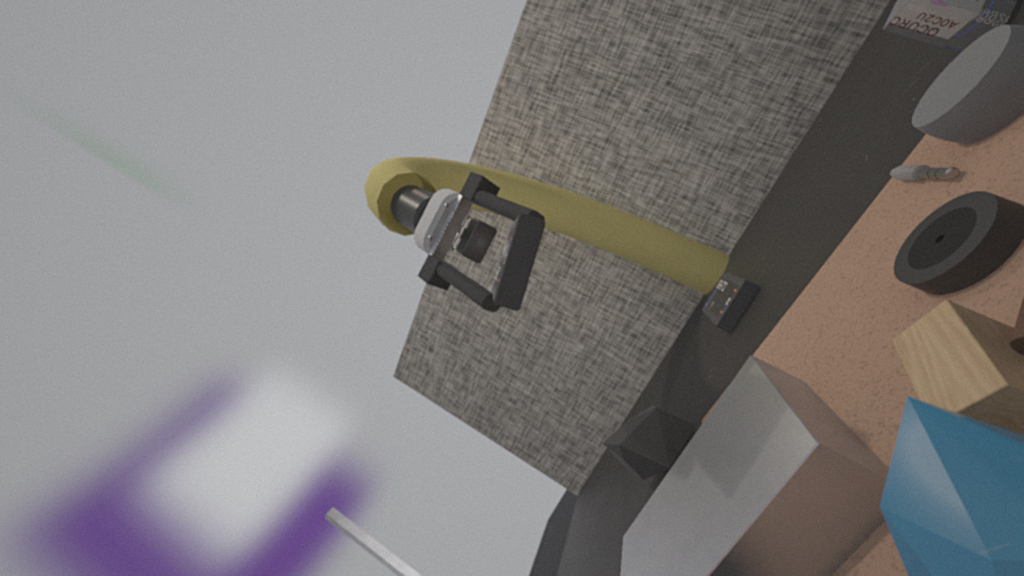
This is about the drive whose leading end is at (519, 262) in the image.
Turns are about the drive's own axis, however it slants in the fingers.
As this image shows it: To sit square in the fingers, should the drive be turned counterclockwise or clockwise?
clockwise
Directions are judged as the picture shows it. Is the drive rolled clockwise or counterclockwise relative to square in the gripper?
counterclockwise
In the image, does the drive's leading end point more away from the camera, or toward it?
toward
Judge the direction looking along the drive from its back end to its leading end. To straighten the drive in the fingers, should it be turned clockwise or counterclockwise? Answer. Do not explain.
counterclockwise
